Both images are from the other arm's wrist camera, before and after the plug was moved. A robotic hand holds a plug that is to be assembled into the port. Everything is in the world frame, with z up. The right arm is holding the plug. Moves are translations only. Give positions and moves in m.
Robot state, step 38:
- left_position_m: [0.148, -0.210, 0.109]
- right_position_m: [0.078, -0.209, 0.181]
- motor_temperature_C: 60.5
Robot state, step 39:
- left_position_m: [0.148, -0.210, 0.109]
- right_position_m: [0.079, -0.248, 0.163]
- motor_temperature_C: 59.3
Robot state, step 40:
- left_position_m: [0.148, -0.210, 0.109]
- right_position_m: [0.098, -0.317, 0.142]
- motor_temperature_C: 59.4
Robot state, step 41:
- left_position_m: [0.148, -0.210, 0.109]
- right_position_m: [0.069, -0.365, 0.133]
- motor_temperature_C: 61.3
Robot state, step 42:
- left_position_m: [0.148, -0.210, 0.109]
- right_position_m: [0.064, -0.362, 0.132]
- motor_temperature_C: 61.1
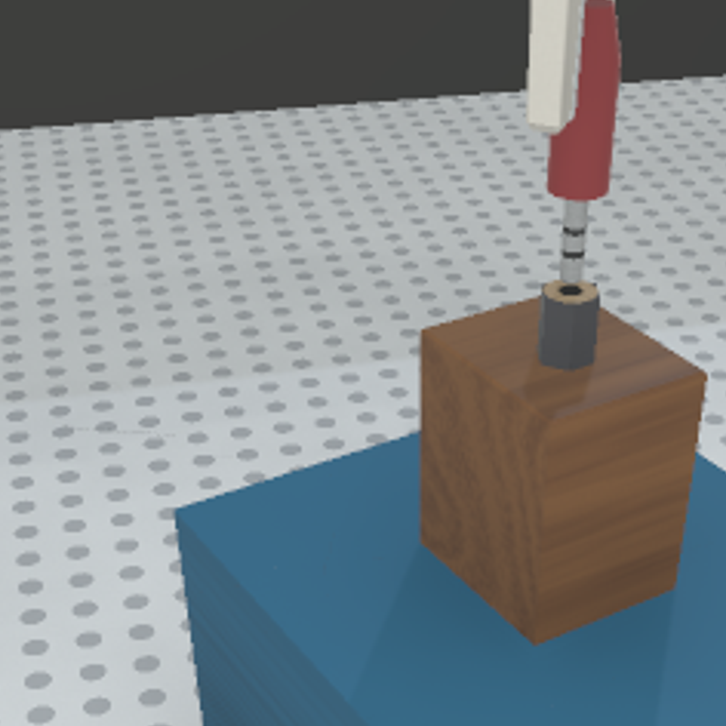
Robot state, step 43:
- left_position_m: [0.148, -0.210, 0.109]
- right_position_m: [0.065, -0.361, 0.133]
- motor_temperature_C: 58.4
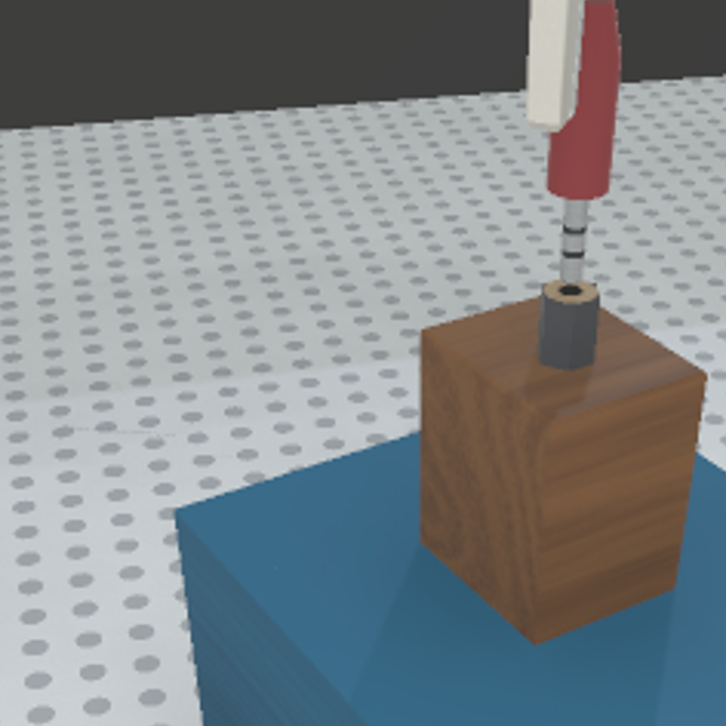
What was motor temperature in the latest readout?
58.4 C

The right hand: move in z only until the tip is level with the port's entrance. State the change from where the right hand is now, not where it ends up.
[0.000, 0.000, -0.001]

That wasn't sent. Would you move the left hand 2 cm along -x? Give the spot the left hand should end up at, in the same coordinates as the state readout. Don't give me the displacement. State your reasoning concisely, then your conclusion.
Now at [0.148, -0.210, 0.109]
Move by [-0.020, 0.000, 0.000]
x: 0.148 - 0.020 = 0.128
y: -0.210 + 0.000 = -0.210
z: 0.109 + 0.000 = 0.109
Answer: [0.128, -0.210, 0.109]
